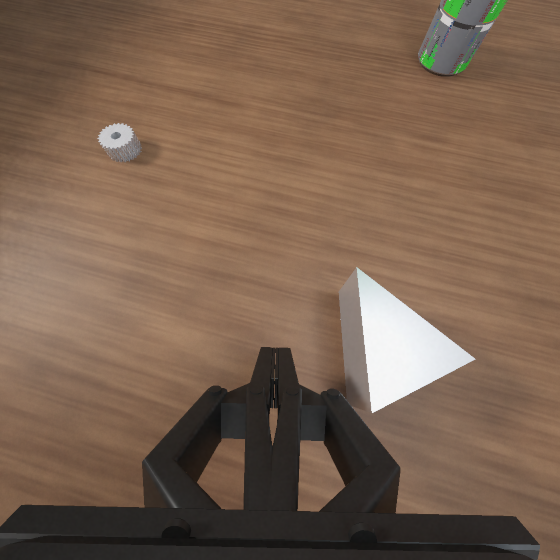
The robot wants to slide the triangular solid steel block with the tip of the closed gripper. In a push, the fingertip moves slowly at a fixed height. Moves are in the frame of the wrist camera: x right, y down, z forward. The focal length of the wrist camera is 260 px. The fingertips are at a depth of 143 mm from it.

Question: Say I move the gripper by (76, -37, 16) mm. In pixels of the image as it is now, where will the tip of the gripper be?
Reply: (400, 290)

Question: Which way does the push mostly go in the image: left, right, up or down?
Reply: right

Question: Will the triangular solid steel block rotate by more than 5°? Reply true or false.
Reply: true

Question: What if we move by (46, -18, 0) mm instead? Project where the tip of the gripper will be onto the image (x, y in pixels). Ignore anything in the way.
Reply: (359, 327)

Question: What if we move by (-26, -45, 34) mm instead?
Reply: (237, 277)

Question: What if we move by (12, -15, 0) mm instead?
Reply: (296, 332)

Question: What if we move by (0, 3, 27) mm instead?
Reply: (275, 351)

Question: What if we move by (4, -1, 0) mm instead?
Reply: (282, 358)
